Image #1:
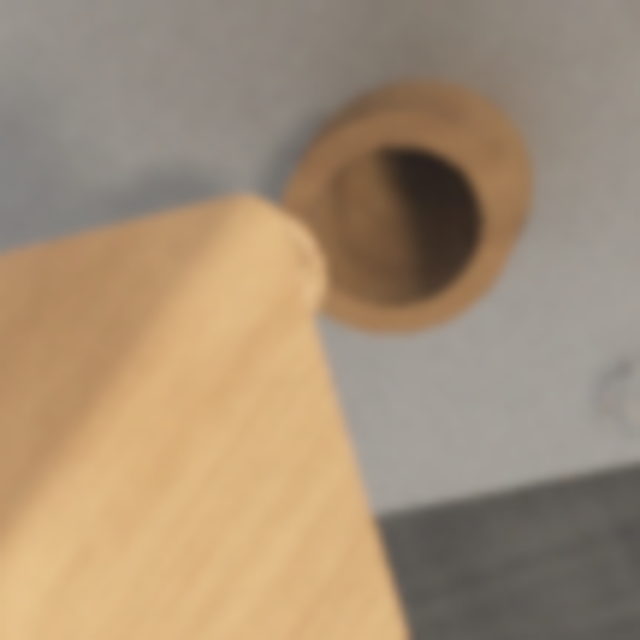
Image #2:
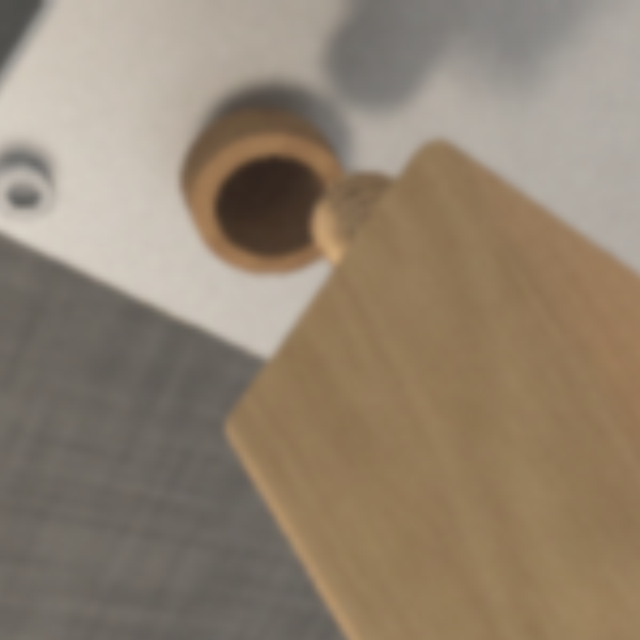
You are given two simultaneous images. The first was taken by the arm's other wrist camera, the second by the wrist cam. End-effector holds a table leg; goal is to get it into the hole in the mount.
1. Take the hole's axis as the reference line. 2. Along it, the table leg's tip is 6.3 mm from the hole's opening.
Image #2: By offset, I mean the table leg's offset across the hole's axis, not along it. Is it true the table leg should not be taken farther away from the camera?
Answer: No
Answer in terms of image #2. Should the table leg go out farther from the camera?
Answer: Yes
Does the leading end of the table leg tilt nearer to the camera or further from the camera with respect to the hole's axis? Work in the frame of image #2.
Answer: Further
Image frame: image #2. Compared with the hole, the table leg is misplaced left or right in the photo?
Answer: Right
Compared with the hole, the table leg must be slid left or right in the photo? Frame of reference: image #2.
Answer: Left
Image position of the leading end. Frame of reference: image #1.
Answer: [252, 273]
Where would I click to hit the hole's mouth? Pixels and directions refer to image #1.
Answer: [394, 228]
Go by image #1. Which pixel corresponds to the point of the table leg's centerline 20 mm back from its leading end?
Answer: [114, 473]
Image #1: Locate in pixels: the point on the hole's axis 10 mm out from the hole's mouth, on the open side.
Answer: [347, 324]
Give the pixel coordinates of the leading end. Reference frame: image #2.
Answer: [362, 218]
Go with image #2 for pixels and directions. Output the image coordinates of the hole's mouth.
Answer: [273, 208]
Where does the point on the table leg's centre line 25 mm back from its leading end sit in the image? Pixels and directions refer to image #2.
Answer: [480, 397]
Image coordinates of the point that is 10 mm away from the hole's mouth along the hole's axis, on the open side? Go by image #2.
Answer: [308, 283]
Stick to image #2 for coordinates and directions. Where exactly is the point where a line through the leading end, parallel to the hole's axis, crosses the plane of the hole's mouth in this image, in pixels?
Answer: [340, 171]
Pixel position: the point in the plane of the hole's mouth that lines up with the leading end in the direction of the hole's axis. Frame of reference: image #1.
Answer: [283, 215]
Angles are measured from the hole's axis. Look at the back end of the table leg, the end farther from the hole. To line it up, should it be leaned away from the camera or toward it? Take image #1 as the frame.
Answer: Toward it
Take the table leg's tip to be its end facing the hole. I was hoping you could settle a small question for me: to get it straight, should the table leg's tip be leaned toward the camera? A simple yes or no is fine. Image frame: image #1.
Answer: No
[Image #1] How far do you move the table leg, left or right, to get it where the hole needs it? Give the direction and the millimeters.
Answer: 6.8 mm right
